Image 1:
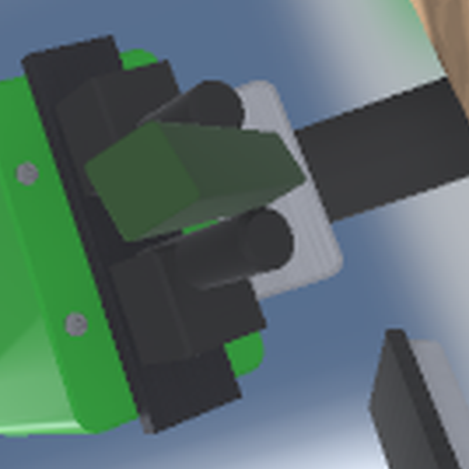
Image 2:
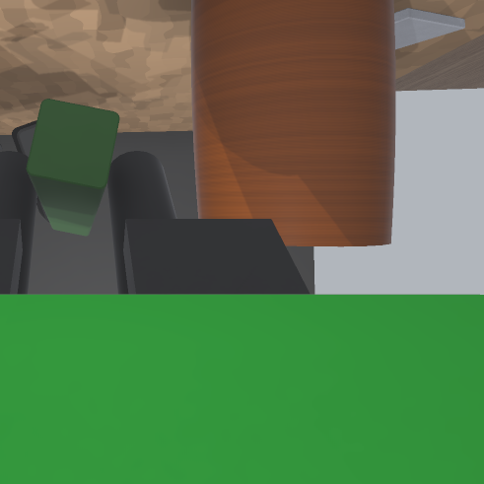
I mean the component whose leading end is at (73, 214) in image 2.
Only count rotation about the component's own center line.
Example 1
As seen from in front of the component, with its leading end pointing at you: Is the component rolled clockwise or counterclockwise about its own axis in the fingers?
counterclockwise
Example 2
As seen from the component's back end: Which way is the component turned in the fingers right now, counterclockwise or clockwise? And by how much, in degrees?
clockwise, 12 deg
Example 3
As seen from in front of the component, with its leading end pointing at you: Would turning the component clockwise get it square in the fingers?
yes
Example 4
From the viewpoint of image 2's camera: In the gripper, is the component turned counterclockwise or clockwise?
clockwise
